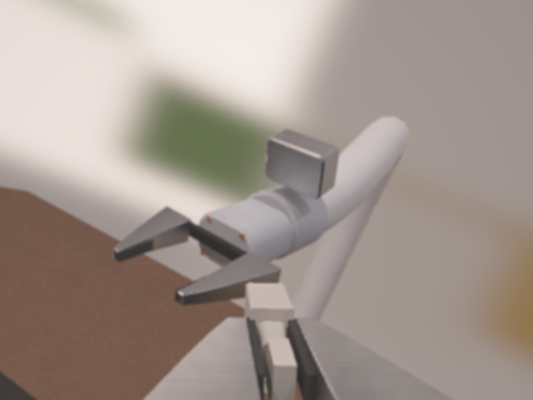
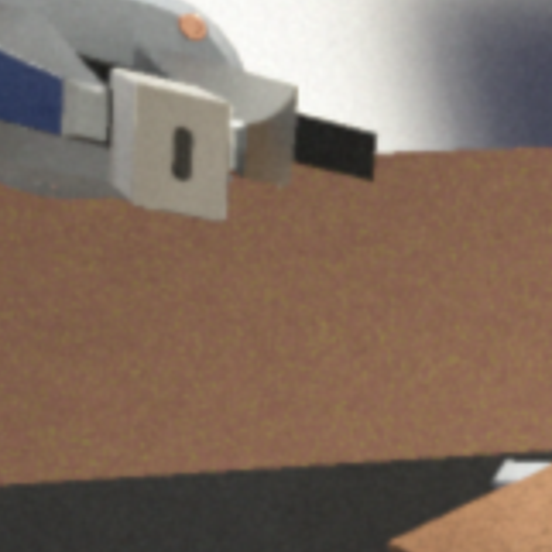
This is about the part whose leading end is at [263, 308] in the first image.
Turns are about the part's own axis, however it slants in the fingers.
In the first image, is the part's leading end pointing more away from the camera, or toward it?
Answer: away

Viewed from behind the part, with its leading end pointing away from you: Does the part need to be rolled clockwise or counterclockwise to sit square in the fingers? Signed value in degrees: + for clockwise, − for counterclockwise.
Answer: -1

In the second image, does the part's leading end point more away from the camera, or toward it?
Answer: toward
